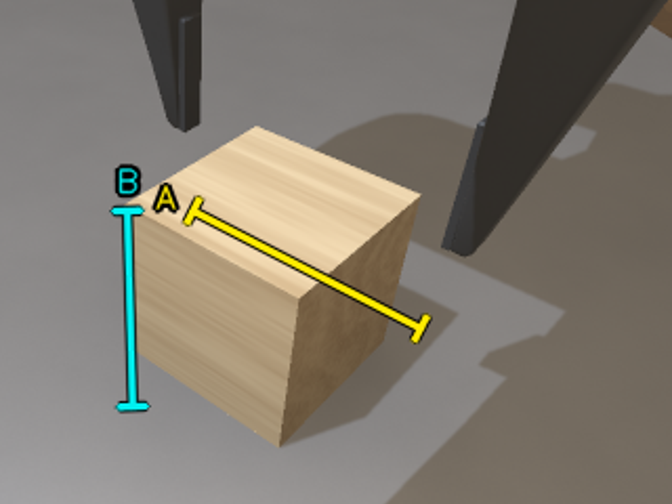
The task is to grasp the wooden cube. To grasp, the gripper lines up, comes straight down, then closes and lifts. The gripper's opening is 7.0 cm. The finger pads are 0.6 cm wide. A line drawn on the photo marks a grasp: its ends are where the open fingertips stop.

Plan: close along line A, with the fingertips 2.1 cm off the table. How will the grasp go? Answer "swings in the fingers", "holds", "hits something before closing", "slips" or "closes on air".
holds
